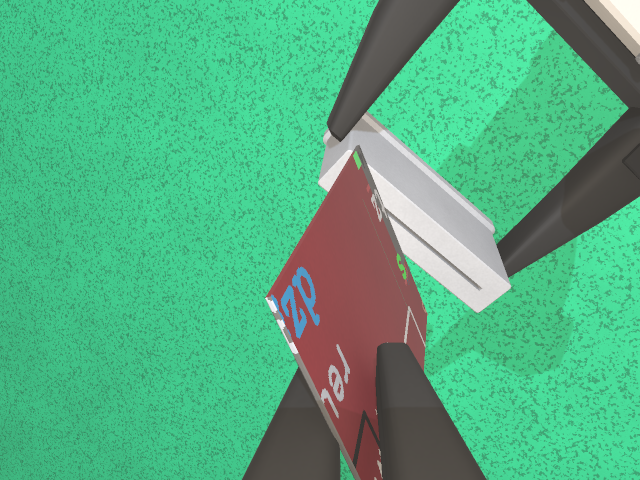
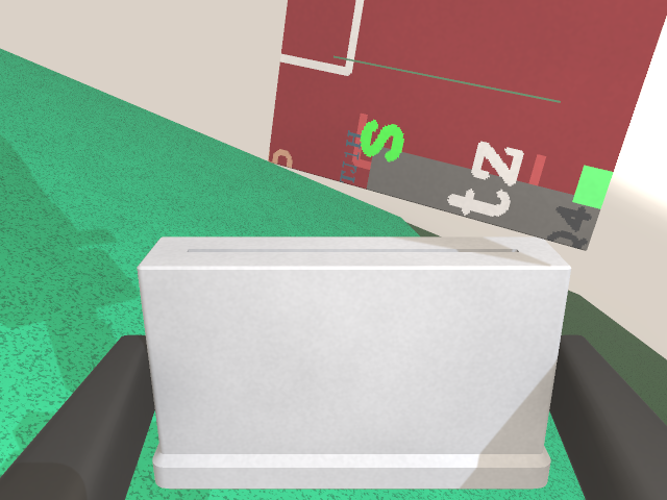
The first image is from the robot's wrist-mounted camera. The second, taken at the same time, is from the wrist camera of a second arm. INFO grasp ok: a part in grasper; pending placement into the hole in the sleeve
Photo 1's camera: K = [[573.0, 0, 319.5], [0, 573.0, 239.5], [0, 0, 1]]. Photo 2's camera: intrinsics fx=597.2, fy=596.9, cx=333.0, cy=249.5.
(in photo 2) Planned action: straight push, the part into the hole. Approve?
No. Swing the part's back end 9 deg left, pivoting on its tip. Twist it 25 deg counterclockwise, as seen from its back end. Move the part 9.4 mm left and 1.6 mm toward the camera. Then slide it straight in.
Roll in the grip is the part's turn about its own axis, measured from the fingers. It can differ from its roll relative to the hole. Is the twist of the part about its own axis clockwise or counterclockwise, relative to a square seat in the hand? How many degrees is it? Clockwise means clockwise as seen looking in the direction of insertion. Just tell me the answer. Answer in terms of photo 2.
Counterclockwise, 23 deg
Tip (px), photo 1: (393, 233)
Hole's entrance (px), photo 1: (418, 237)
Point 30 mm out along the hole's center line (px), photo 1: (425, 295)
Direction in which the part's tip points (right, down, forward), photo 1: [0.20, -0.39, 0.90]
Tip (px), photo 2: (412, 201)
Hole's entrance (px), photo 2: (352, 250)
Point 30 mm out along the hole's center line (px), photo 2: (355, 59)
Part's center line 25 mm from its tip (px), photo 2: (447, 39)
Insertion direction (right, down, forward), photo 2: [0.00, 0.93, 0.36]
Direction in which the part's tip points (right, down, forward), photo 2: [-0.16, 0.92, 0.36]
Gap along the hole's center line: 8.1 mm
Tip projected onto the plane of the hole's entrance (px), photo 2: (410, 248)
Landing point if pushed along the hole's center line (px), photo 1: (392, 220)
